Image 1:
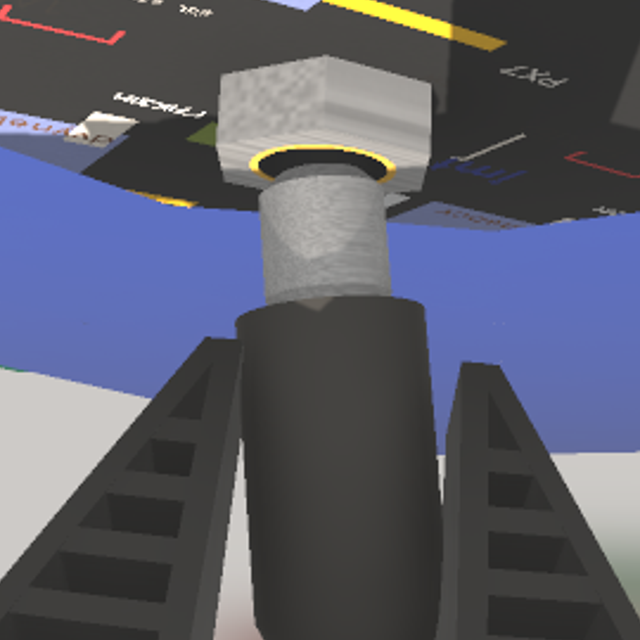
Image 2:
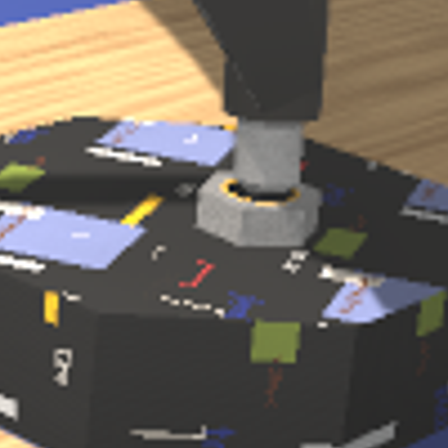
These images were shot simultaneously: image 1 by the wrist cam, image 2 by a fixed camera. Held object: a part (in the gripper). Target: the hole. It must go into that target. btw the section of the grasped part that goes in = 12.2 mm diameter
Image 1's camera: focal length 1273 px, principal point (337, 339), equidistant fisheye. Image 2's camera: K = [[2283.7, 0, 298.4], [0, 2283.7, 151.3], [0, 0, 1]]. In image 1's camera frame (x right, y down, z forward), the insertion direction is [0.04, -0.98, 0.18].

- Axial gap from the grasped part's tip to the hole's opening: 1 mm
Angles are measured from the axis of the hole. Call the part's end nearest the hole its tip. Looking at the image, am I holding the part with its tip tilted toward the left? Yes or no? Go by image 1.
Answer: Yes
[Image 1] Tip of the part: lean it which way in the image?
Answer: Right
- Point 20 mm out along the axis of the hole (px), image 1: (313, 371)
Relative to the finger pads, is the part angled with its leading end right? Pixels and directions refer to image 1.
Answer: No
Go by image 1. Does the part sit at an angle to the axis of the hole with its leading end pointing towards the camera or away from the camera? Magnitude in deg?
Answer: 0.4 degrees away
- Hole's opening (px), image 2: (260, 190)
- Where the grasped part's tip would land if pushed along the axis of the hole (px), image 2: (265, 190)
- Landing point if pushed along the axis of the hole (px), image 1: (320, 170)
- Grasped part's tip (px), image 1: (319, 176)
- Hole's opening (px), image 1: (322, 168)
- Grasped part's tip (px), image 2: (265, 187)
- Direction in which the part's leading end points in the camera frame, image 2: [-0.07, 0.98, 0.21]
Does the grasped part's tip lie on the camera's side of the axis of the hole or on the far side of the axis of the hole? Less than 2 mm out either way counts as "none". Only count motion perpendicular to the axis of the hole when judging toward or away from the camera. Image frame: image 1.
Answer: none
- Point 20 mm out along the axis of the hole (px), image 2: (272, 86)
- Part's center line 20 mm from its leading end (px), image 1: (334, 378)
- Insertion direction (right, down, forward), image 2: [-0.11, 0.94, 0.31]
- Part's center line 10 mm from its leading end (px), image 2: (269, 134)
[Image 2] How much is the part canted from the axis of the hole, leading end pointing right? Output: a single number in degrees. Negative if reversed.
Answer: 2.1
